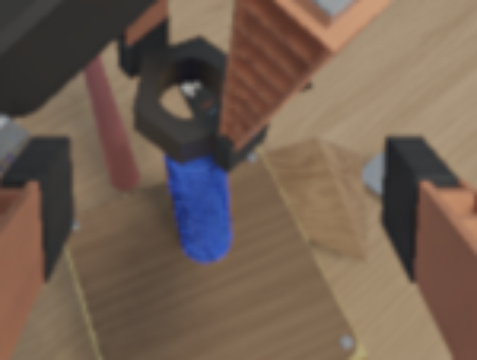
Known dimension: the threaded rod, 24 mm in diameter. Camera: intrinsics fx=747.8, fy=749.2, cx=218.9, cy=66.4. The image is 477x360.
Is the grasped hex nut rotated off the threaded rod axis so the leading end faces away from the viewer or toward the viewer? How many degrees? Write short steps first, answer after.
If it were straight, the grasped hex nut would be seen about 35° from end-on
It's seen about 25° from end-on
Its back end leans 35 - 25 = 10° toward the viewer, so its leading end points away from the viewer
So: 10 degrees away
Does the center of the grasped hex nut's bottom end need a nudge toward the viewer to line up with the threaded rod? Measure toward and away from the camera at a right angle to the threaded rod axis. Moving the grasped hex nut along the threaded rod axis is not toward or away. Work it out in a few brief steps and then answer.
Leading end at (189,111), threaded rod at (193,144)
Gap along the axis ≈ 4.1 mm
Pushed straight on, it lands at (190,117)
Its miss has a component of 26.3 px away from the viewer
Scale that way ≈ 2.22 px/mm
Offset = 26.3 / 2.22 = 11.8 mm
So: yes
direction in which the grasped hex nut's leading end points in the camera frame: [-0.06, 0.48, 0.88]
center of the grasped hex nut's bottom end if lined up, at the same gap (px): (192,138)
